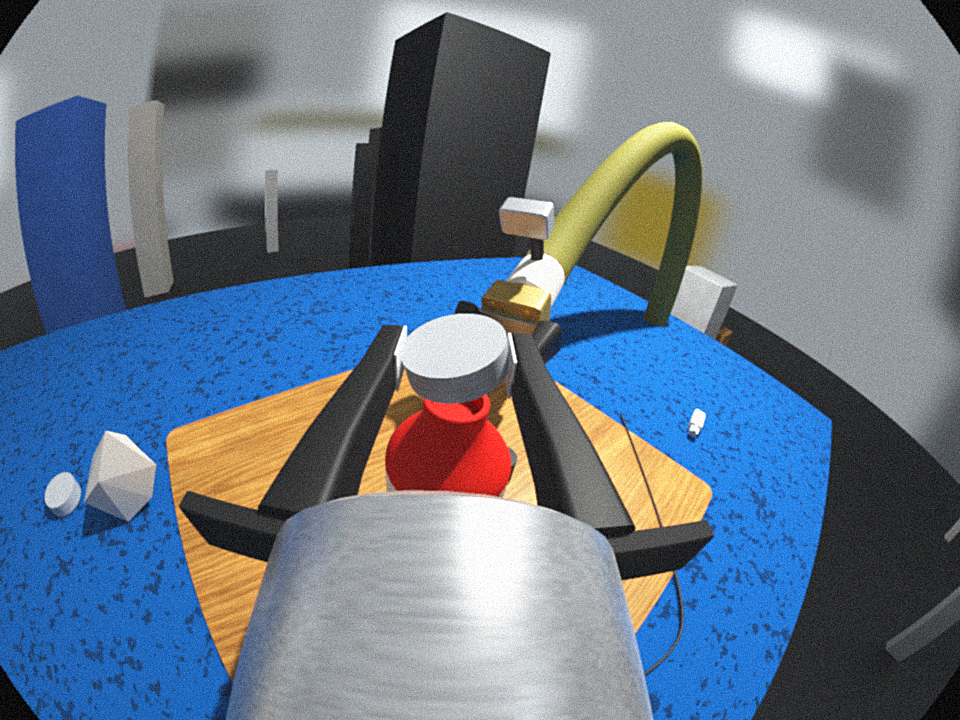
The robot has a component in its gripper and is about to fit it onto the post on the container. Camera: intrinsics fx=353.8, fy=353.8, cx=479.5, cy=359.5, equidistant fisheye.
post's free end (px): [457, 399]
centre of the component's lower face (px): [458, 367]
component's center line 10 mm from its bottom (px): [454, 348]
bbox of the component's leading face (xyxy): [409, 338, 509, 404]
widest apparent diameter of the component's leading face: 102 px
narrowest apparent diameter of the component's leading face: 64 px
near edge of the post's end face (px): [454, 420]
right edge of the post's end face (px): [488, 403]
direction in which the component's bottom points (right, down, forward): [0.13, 0.78, 0.62]
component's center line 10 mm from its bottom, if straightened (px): [461, 347]
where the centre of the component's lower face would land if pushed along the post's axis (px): [448, 436]

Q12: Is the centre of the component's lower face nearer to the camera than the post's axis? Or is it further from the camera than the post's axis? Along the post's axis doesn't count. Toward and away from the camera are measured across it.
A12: nearer

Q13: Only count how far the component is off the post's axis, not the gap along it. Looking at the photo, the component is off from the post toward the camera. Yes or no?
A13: Yes

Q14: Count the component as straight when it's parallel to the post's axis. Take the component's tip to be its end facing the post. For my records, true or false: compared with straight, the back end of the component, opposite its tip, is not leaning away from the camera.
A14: True
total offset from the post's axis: 30.5 mm
